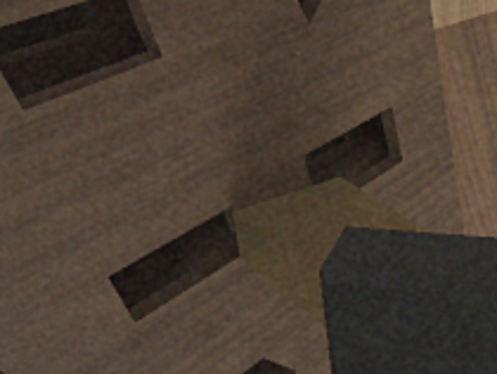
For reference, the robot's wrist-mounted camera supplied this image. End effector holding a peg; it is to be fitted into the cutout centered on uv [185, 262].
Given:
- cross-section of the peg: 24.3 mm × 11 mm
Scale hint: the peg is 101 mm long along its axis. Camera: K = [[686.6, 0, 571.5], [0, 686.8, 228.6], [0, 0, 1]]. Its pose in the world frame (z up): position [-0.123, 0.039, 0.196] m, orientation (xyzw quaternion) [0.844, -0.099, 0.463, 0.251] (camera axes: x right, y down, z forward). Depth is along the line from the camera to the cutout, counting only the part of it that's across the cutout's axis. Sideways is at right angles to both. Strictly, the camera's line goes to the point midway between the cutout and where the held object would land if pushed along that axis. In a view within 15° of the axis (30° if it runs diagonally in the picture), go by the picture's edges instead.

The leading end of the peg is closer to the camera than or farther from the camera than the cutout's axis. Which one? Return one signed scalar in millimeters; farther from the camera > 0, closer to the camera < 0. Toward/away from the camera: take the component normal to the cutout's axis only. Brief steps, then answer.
Tip at [289, 213], cutout at [185, 262]
Gap along the axis ≈ 1.5 mm
Pushed straight in, it lands at [284, 211]
Its miss has a component of 54.1 px farther from the camera
Scale that way ≈ 4.05 px/mm
Offset = 54.1 / 4.05 = 13.4 mm
=> 13.4
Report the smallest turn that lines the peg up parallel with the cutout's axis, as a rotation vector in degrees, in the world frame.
[-2, 6, 0]
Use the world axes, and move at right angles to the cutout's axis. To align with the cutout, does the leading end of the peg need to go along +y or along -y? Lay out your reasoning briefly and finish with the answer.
Move down in the image ≈ 18.2 mm, along [-0.77, -0.64, 0.00]
Move farther from the camera ≈ -13.4 mm, along [0.64, -0.77, 0.00]
y: 18.2 × -0.64 + -13.4 × -0.77 = -1.3 mm
=> -y
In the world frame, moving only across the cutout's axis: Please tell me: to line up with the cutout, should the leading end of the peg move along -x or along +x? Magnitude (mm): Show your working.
Move down in the image ≈ 18.2 mm, along [-0.77, -0.64, 0.00]
Move farther from the camera ≈ -13.4 mm, along [0.64, -0.77, 0.00]
x: 18.2 × -0.77 + -13.4 × 0.64 = -22.6 mm
=> 22.6 mm -x
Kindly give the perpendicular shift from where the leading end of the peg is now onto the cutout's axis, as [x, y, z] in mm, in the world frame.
[-22.5, -1.3, 0.0]
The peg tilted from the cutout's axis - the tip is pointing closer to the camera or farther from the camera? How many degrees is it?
2° farther
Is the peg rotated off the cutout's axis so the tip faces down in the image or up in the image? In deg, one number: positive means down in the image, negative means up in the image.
-6
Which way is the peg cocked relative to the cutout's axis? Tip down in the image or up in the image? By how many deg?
6° up
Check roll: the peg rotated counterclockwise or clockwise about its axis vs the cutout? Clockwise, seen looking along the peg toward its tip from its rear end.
clockwise
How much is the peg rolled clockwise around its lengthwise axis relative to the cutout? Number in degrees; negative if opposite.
10
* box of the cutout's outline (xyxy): [107, 205, 249, 323]
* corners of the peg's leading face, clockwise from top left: [236, 212], [333, 180], [336, 215], [241, 249]
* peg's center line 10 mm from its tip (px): [316, 233]
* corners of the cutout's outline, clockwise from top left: [107, 276], [232, 205], [249, 250], [134, 323]
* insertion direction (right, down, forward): [-0.83, -0.33, 0.44]
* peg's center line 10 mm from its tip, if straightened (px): [320, 229]
